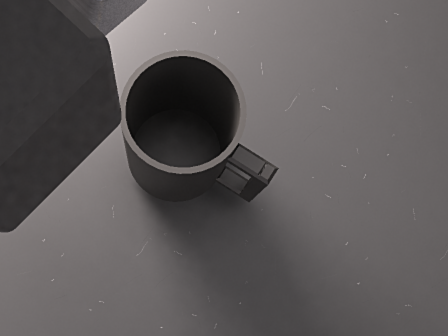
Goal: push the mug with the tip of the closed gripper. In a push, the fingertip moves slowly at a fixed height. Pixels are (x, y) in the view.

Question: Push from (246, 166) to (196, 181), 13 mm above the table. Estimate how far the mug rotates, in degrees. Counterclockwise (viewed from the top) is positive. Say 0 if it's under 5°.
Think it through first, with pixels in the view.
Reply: In the view, it goes mostly left.
The center of mass is at (186, 142). Projected to the push's height, it's at (184, 154).
The push's line passes below the center of mass.
Pushing left, below the center of mass, turns it clockwise.
Answer: -33
